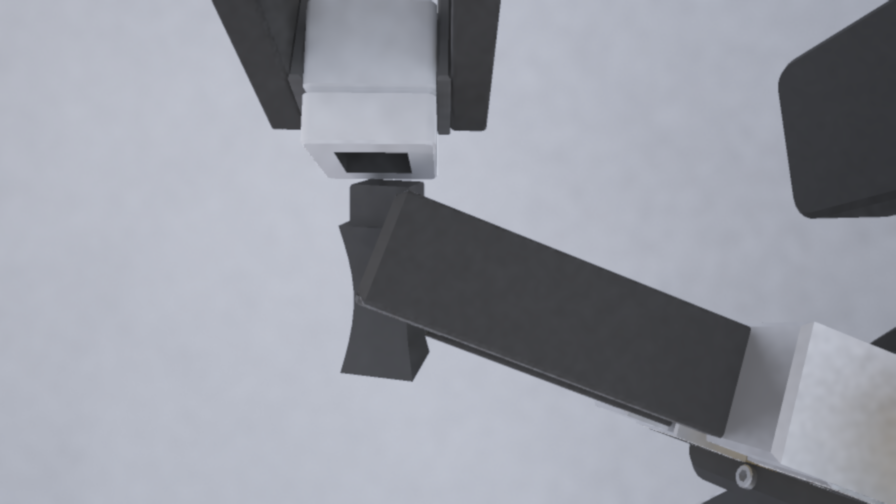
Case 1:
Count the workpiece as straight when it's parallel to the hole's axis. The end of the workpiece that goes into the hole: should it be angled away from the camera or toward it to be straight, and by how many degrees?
Away from the camera, 22°
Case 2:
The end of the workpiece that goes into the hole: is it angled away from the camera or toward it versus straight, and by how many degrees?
Toward the camera, 22°
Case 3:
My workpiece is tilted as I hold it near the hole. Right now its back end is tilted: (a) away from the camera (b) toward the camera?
a
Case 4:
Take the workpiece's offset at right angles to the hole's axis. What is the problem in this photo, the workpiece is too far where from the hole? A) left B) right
B
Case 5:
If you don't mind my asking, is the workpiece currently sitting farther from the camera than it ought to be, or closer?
farther
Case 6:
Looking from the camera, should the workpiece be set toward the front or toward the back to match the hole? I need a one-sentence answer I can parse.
It should be set toward the front.
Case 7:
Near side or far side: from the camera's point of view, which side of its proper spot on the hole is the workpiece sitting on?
Far side
